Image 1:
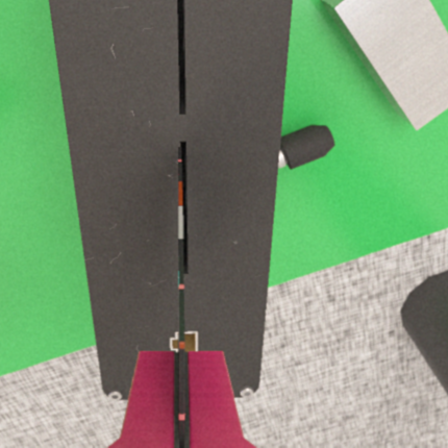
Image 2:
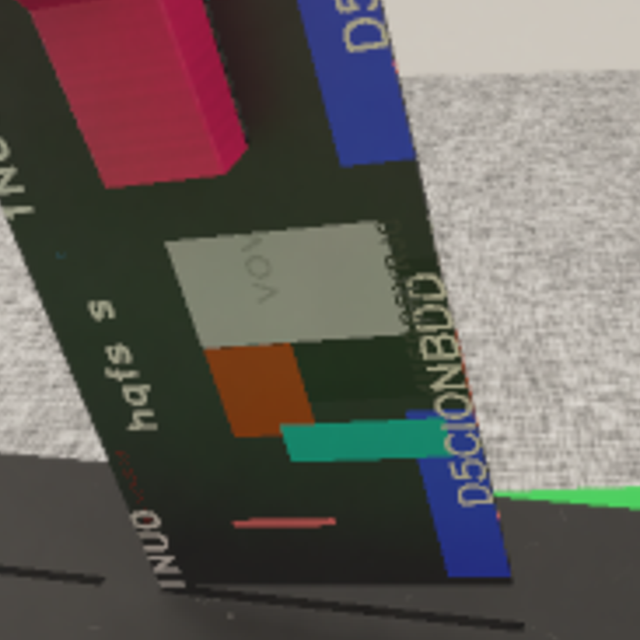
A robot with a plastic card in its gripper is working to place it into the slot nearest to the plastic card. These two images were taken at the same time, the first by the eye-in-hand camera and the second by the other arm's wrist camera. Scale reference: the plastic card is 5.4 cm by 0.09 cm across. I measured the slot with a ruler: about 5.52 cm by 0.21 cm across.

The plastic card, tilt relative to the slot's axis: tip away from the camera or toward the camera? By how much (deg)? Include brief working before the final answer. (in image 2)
If it were straight, the plastic card would be seen about 50° from end-on
It's seen about 54° from end-on
Its back end leans 54 - 50 = 4° away from the camera, so its tip points toward the camera
=> 4° toward

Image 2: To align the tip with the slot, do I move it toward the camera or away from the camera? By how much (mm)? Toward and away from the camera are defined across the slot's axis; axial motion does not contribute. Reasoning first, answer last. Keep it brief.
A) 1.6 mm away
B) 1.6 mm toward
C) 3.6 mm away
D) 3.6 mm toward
Image 2: tip at (329, 584), slot at (336, 606)
Image 1: tip at (179, 223), slot at (184, 212)
Let g be the gap along the axis, d the offset away from image 2's camera, and s the offset to the right in image 2
s ≈ -0.6 mm
In image 2 it looks 3.2 mm out along the axis: 0.76 g + 0.65 d = 3.2
In image 1 it looks -1.7 mm across the axis (right is positive): 0.94 d + 0.35 s = -1.7
Solving: g = 5.6 mm, d = -1.6 mm
=> A

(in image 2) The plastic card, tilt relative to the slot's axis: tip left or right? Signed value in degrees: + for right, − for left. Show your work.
Tip at (329, 584)
50 mm back along its center line: (226, 269)
If it were straight, that would be at (287, 266)
The difference has a component of 61.6 px left
At about 8.34 px/mm, that's 61.6 / 8.34 = 7.4 mm
Its back end leans asin(7.4 / 50) = 9° that way, so its tip points right
=> 9

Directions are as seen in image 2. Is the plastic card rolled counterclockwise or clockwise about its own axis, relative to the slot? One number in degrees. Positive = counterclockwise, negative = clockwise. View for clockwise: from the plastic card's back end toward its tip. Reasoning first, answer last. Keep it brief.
Across its tip, its midline runs from (170, 585) to (503, 583)
Matched to the slot, that would run from (169, 587) to (504, 581)
So it's rolled about 1° clockwise
=> -1
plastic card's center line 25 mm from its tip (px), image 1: (180, 267)
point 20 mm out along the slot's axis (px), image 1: (185, 252)
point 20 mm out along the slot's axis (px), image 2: (322, 496)
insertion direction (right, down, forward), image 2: [0.06, 0.80, 0.59]
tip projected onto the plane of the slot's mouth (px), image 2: (333, 614)
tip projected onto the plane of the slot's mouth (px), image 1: (179, 212)
